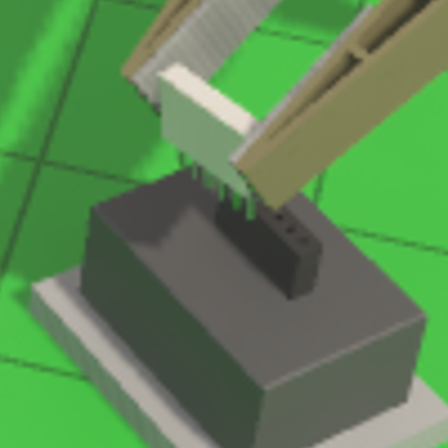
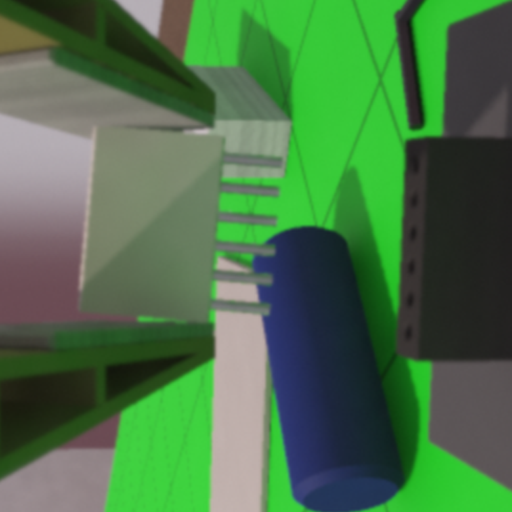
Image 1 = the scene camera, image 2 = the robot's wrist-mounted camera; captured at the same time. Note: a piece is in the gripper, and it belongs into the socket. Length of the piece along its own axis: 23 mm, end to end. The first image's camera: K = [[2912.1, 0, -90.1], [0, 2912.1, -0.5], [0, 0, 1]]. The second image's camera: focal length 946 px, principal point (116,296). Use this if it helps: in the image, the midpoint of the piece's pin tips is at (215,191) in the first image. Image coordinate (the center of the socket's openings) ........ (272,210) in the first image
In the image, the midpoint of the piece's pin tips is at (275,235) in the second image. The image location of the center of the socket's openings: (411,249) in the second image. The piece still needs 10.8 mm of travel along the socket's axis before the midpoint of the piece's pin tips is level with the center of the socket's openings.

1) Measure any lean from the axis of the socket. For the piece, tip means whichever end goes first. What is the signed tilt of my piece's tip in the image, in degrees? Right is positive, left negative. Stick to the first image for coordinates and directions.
9°

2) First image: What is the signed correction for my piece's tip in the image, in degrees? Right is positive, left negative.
-9°

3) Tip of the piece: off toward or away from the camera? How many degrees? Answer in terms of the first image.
Away, 3°

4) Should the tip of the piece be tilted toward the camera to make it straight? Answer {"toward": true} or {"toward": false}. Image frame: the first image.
{"toward": true}

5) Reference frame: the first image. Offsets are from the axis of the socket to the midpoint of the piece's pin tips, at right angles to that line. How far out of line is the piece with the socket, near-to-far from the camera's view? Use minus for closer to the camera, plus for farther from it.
-9.4 mm

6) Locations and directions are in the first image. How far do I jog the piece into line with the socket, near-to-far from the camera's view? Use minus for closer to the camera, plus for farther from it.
+9.4 mm

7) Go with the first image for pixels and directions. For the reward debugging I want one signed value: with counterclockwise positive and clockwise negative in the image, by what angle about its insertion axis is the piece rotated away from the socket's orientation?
6°

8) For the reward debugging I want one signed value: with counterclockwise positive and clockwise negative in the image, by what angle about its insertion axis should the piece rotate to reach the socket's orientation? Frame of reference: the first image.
-6°

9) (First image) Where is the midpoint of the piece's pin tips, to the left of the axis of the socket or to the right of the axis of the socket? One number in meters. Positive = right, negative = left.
-0.0106

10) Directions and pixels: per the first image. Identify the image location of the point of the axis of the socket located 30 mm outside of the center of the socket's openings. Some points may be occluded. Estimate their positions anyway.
(295,87)

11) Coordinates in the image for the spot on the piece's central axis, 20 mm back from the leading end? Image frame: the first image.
(211,109)

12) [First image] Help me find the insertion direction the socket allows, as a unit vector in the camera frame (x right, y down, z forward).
[-0.06, 0.77, 0.64]

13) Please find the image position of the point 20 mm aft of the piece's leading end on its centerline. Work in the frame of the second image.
(107,221)

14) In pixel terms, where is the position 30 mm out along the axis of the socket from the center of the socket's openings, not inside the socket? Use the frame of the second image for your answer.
(128,247)

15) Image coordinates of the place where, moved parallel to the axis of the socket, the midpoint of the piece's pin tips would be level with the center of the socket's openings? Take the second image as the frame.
(363,236)

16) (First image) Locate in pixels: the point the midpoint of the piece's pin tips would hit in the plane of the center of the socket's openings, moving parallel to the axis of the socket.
(208,234)
